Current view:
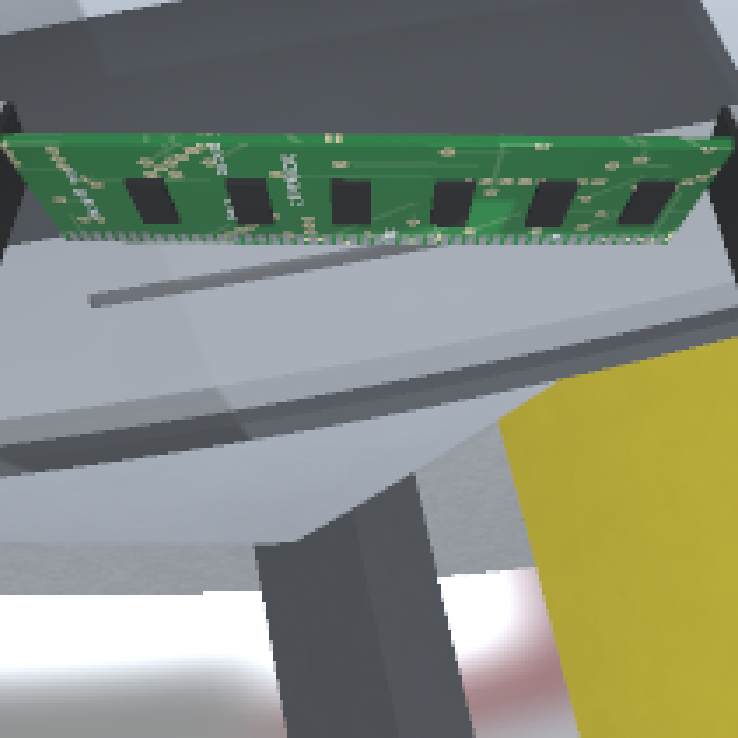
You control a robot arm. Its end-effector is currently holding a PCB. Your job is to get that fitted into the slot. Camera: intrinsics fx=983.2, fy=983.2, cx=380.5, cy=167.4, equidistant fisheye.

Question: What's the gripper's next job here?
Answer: Swing the PCB's back end 7° away from the camera, pivoting on its leading end. Twist it 11° counterclockwise, as seen from its back end. Move the PCB 1.5 mm left and 8.2 mm away from the camera. Then slide it straight in.
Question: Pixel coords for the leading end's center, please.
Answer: (366, 240)
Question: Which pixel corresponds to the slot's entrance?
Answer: (358, 254)
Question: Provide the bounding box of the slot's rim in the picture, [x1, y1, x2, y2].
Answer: [96, 200, 614, 307]
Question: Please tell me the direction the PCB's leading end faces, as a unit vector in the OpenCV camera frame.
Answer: [-0.01, 0.45, 0.89]
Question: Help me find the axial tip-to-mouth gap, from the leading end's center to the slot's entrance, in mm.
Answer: 19.2 mm
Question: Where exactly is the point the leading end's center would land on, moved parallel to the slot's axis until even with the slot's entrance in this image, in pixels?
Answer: (370, 295)
